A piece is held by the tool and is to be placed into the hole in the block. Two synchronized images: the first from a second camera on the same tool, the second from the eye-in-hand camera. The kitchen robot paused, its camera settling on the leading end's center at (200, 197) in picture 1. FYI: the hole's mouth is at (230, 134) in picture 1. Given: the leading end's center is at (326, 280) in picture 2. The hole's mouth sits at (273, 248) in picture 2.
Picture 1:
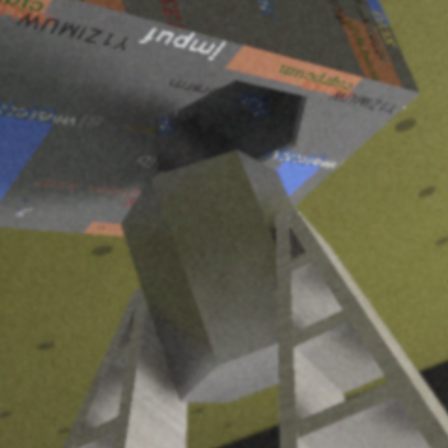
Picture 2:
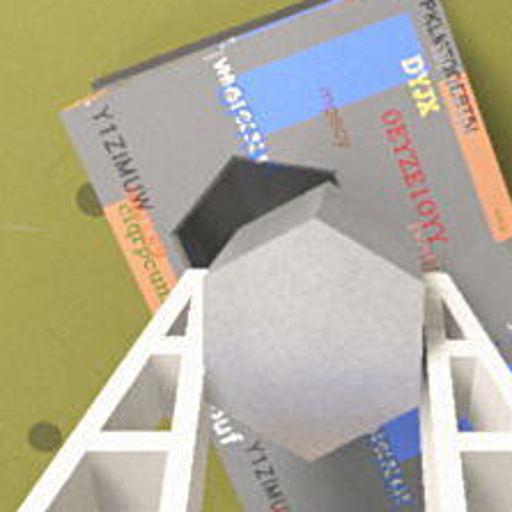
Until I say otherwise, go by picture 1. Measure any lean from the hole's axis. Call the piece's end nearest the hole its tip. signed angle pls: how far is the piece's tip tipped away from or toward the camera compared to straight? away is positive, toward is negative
-3°
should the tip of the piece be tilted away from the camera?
yes
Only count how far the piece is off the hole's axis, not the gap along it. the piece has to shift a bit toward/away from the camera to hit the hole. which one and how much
toward, 2.1 mm
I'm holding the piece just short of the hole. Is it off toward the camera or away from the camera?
It's off away from the camera.
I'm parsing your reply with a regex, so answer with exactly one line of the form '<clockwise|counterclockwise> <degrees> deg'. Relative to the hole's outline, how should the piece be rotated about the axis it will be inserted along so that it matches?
counterclockwise 22 deg
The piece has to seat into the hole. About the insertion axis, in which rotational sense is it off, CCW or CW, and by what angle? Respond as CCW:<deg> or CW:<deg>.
CW:22
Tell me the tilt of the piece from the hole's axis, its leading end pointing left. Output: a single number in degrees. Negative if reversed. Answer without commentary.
4
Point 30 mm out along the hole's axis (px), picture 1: (268, 255)
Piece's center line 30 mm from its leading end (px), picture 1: (248, 325)
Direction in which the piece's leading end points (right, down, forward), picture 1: [-0.37, -0.86, 0.36]
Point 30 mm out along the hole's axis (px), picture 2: (262, 299)
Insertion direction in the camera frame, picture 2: [-0.07, -0.27, 0.96]
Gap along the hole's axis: 11.6 mm
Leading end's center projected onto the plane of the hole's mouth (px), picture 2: (326, 262)
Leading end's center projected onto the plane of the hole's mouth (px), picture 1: (187, 152)
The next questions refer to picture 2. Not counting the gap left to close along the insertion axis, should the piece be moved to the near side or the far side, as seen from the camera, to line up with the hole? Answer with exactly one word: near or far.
near
